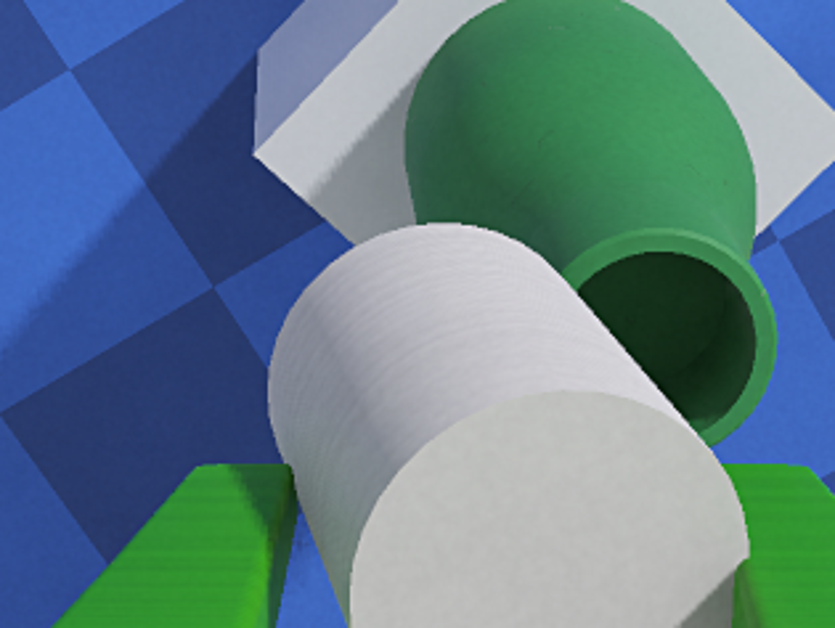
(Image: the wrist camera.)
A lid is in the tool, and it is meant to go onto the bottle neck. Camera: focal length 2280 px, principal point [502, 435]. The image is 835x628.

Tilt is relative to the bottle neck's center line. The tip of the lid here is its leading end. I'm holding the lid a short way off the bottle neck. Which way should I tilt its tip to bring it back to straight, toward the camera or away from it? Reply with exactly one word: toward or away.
away

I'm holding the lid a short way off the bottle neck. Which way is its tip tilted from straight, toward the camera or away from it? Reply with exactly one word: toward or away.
toward

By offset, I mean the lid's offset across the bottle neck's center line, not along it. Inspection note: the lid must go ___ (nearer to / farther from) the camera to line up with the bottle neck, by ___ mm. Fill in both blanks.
Farther from, 5.7 mm

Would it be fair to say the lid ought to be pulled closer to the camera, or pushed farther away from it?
pushed

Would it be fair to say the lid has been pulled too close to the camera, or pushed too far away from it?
pulled

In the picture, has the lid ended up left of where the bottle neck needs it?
Yes

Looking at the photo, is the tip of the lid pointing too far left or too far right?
It's pointing too far left.

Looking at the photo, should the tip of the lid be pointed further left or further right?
It should be pointed further right.

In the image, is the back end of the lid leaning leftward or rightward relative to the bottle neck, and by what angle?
Rightward, 8°
